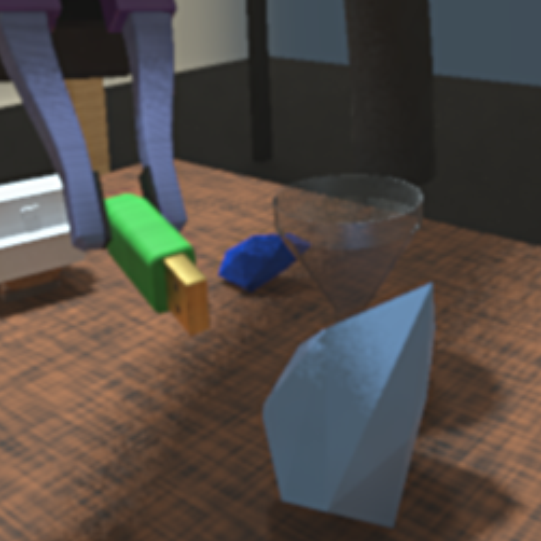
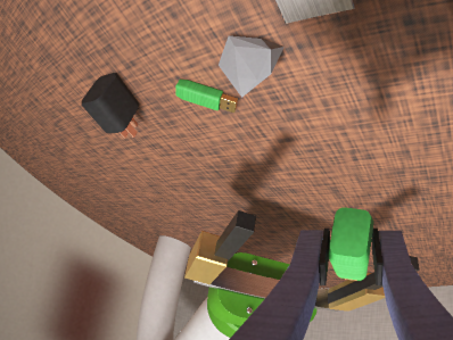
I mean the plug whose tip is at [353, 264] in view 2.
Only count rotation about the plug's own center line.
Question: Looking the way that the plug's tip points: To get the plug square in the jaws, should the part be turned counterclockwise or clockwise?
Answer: Counterclockwise
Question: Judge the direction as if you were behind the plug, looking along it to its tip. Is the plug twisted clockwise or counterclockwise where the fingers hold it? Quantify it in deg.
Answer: 8° clockwise
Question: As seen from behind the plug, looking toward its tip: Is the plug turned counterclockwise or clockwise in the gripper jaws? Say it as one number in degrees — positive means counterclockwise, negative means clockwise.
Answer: -8
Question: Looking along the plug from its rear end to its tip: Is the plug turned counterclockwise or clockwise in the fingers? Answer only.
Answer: Clockwise
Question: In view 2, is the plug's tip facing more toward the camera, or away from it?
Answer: Away
